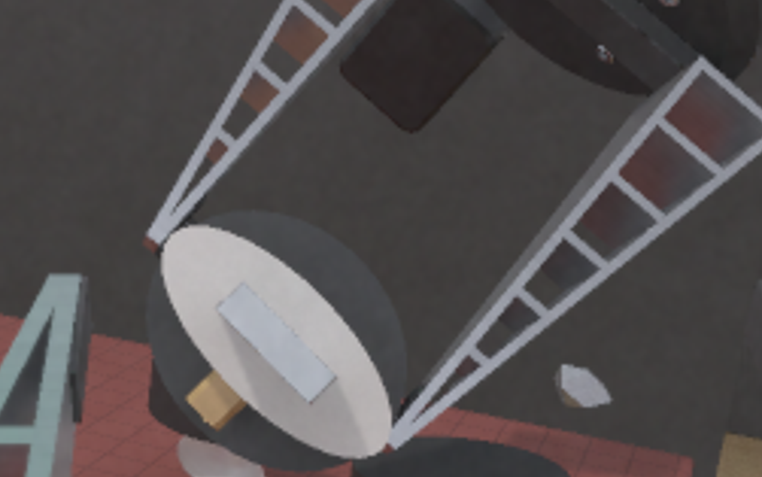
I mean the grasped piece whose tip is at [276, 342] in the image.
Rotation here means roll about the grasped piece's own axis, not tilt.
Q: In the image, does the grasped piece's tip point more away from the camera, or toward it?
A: toward

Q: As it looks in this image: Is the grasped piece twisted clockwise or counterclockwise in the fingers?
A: clockwise
